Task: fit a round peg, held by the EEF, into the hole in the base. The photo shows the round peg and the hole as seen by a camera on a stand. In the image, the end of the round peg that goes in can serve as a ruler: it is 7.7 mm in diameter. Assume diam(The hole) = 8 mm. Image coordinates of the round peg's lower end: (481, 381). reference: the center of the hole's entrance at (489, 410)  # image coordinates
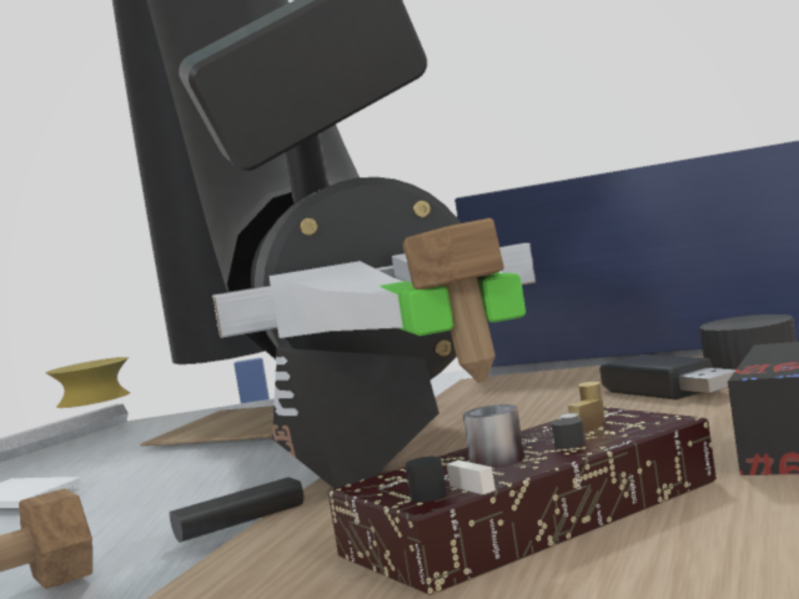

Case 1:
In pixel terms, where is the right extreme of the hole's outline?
(509, 408)

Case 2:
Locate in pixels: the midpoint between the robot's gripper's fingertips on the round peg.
(468, 304)

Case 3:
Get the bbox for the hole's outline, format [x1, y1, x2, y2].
[470, 406, 509, 415]

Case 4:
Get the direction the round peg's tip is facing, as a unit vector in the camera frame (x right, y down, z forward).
[0.23, 0.97, -0.01]

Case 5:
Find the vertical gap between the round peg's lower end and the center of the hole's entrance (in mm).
6.2 mm

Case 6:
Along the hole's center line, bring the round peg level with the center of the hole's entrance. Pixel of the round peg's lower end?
(486, 411)

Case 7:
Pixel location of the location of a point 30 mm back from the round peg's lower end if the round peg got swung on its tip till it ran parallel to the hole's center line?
(459, 236)

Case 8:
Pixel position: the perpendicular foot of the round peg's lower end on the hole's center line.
(485, 381)

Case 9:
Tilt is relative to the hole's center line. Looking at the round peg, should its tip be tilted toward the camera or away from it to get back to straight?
away

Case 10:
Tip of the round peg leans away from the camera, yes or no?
No

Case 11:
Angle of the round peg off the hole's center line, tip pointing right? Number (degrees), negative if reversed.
5

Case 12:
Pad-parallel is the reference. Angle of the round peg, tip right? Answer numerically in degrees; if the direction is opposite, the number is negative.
3
